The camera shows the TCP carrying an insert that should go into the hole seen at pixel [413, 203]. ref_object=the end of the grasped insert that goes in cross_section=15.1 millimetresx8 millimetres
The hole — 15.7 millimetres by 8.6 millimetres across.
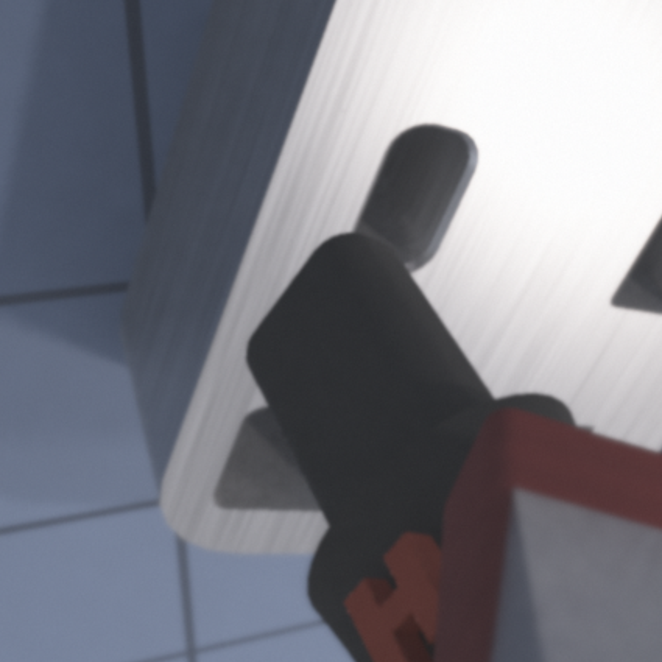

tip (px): [318, 305]
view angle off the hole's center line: 39.0 degrees
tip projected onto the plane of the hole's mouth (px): [269, 188]
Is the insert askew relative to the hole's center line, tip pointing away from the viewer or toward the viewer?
toward
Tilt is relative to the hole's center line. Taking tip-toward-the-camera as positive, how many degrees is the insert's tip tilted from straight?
5.2 degrees
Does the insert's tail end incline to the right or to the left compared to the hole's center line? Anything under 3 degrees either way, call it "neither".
right
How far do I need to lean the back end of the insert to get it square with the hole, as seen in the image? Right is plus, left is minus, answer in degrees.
-5.1°
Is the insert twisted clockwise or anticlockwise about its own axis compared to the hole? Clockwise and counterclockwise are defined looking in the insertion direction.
clockwise
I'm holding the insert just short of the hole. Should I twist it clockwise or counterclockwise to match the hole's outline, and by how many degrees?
Counterclockwise, 16.0 degrees.
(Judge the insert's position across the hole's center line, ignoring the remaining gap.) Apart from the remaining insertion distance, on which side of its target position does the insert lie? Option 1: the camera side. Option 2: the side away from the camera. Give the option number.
1
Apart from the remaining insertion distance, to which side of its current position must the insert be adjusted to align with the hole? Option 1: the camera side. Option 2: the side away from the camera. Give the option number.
2
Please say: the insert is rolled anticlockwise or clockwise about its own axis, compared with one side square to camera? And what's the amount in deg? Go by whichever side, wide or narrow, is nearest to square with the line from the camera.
31.3 degrees anticlockwise
